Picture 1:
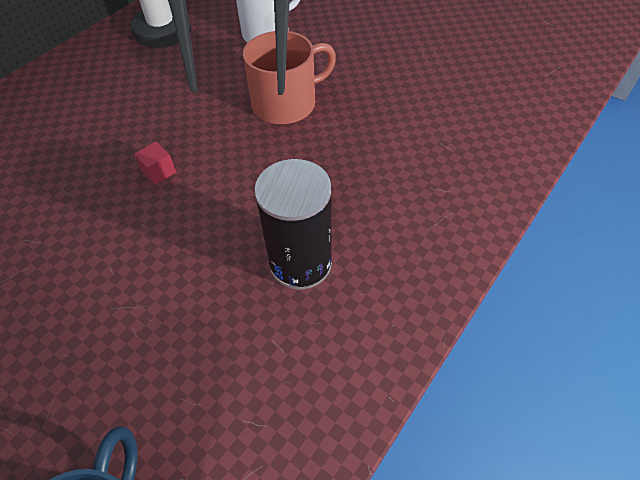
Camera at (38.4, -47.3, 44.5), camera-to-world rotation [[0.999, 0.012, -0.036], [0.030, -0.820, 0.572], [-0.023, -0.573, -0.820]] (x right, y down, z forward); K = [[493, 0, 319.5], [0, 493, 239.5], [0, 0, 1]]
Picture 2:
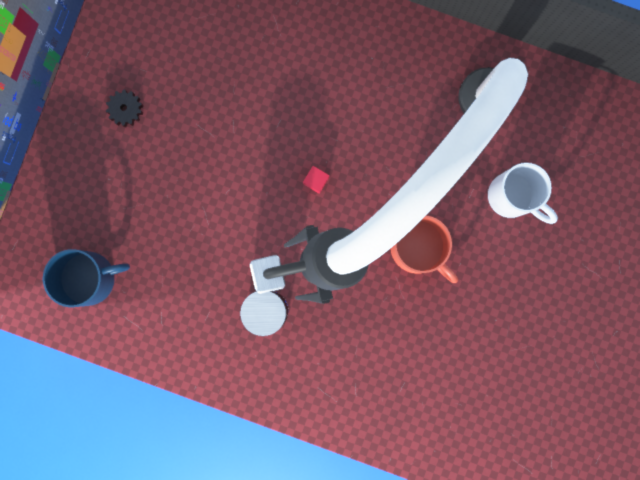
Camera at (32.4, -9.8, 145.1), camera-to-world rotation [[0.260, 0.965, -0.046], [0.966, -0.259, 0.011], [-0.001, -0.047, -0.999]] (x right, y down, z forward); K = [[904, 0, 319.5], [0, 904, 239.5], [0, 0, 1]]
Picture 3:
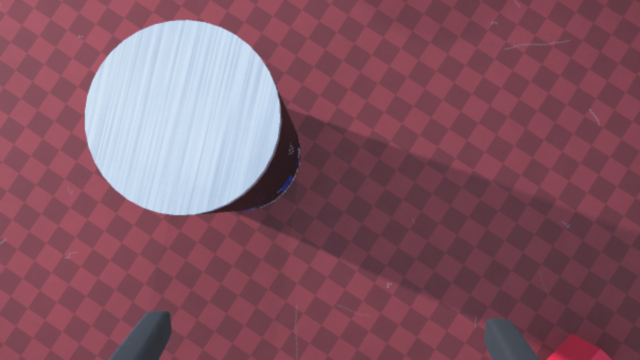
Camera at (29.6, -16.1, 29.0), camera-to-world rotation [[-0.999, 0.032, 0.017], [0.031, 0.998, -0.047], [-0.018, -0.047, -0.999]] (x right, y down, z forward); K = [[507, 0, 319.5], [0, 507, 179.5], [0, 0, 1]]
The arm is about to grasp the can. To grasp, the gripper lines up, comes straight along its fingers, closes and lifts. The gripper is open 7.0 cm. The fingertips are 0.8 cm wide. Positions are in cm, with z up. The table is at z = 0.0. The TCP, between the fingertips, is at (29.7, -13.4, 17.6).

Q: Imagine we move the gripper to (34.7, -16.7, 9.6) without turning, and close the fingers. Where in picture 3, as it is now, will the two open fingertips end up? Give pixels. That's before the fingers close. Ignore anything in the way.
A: (105, 192) and (286, 195)

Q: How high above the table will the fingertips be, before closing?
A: 9.6 cm

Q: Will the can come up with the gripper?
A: No

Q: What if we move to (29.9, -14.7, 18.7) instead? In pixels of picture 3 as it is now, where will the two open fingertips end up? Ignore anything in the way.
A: (147, 271) and (492, 278)

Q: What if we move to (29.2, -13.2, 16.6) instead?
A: (208, 321) and (497, 327)

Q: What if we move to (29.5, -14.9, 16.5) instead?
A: (192, 249) and (477, 255)

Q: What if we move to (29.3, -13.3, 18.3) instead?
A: (183, 335) and (519, 343)
